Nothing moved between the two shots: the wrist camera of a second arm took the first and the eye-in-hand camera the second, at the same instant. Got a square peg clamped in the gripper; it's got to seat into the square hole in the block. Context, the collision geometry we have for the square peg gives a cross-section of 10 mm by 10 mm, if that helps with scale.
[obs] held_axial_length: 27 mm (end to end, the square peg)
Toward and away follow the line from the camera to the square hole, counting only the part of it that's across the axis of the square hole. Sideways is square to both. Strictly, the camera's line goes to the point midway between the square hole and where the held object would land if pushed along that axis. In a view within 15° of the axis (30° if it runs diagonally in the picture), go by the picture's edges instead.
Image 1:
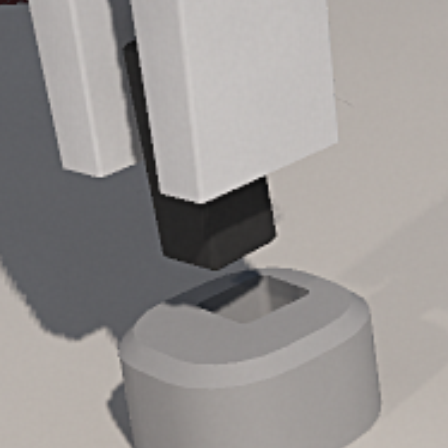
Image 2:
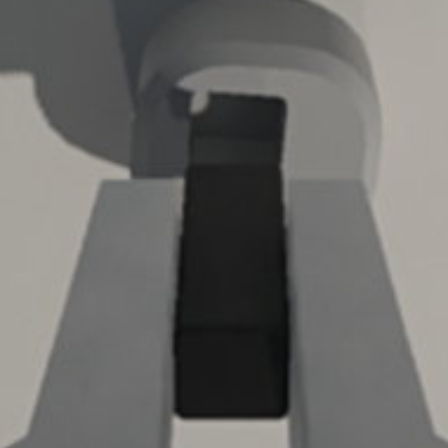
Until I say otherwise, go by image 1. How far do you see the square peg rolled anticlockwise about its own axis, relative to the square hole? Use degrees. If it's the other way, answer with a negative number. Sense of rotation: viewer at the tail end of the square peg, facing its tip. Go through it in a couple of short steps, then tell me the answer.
Across its tip, its midline runs from (191, 264) to (249, 233)
Matched to the square hole, that would run from (189, 263) to (251, 233)
So it's rolled about 4° anticlockwise
So: 4
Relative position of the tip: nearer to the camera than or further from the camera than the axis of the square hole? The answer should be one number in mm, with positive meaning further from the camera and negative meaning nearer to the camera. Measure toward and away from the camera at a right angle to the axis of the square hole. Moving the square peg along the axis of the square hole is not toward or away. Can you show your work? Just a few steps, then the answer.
Image 1: tip at (221, 248), square hole at (253, 298)
Image 2: tip at (233, 203), square hole at (237, 136)
Let g be the gap along the axis, d the offset away from image 1's camera, and s the offset to the right in image 1
s ≈ -2.9 mm
In image 1 it looks 6.6 mm out along the axis: 0.91 g + 0.42 d = 6.6
In image 2 it looks -0.4 mm across the axis (right is positive): -0.79 d + 0.61 s = -0.4
Solving: g = 8.1 mm, d = -1.7 mm
So: -1.7
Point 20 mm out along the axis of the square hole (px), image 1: (232, 148)
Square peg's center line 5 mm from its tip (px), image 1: (214, 211)
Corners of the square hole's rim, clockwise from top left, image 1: (193, 305), (262, 273), (313, 291), (244, 325)
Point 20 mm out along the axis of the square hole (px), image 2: (237, 235)
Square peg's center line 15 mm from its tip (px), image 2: (232, 290)
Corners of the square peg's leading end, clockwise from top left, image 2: (189, 165), (278, 165), (276, 240), (190, 240)
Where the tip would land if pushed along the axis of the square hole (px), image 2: (233, 164)
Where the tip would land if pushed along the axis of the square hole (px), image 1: (230, 309)
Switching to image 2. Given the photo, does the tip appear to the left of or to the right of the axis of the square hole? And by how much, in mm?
Left, 0.3 mm
